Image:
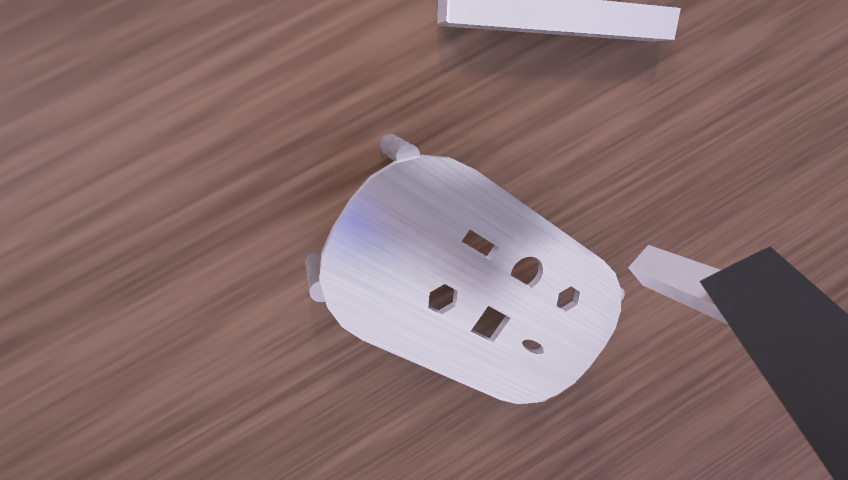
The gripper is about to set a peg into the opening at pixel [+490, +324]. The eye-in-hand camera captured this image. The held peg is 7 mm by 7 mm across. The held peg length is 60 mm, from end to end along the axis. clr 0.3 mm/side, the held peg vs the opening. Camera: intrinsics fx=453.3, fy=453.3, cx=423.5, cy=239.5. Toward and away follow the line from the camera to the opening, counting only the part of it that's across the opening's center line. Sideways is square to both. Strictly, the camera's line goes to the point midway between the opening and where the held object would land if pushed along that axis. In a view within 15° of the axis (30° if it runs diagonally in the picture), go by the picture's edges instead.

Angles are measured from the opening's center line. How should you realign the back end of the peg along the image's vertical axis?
Tilt it down

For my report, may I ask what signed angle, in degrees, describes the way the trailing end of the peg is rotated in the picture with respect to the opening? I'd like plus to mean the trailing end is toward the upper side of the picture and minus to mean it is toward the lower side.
+4°

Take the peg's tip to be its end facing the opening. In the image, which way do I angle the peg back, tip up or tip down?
Tip up

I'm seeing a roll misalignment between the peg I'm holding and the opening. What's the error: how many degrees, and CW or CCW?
11° CW

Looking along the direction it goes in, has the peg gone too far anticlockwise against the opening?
No

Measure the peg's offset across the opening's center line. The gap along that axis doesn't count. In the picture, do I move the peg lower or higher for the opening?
Move it lower in the picture.

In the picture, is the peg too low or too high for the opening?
It's too high in the picture.

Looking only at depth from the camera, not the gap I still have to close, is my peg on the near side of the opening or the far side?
It's on the far side.
